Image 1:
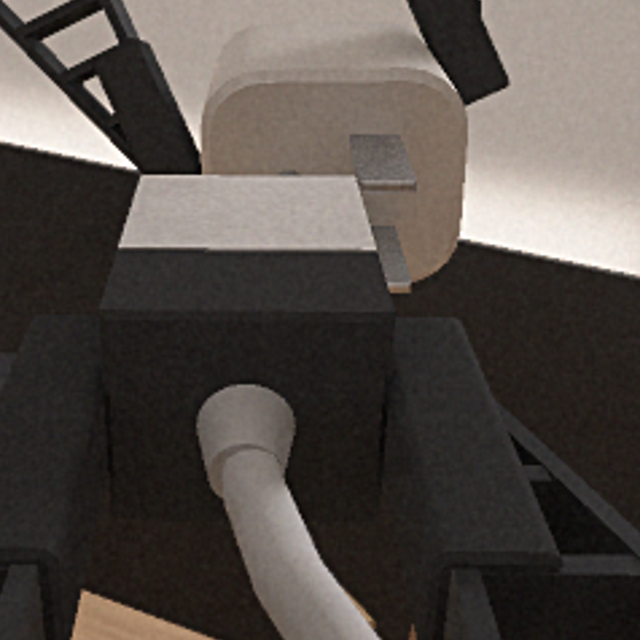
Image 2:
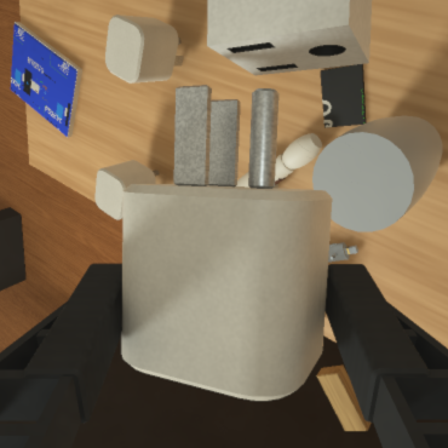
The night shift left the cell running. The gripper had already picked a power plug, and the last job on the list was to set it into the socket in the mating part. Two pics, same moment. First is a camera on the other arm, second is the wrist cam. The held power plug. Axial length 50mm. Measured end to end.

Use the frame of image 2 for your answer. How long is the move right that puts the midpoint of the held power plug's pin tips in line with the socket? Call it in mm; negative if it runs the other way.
10.1
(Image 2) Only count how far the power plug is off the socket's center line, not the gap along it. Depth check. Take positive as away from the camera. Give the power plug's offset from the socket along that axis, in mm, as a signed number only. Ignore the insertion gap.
+3.6
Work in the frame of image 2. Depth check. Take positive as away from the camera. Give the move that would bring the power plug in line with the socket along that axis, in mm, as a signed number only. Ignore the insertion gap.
-3.6
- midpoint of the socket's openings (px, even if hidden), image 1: (247, 262)
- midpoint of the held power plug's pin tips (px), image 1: (341, 239)
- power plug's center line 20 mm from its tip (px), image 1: (332, 178)
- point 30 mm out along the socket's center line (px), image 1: (248, 169)
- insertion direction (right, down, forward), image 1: [0.00, 0.39, -0.92]
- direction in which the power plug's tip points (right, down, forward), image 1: [-0.03, 0.39, -0.92]
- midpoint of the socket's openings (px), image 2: (293, 55)
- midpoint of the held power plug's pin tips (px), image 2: (235, 92)
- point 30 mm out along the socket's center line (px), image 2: (288, 229)
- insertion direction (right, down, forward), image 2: [0.01, -0.99, -0.10]
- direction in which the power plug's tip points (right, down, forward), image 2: [0.04, -0.99, -0.11]
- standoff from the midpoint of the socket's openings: 5.4 mm
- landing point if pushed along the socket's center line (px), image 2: (235, 61)
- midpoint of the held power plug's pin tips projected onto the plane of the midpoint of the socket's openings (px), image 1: (345, 259)
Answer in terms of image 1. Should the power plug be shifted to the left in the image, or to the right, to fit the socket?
It should be shifted to the left.
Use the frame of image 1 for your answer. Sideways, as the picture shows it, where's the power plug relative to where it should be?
Too far right
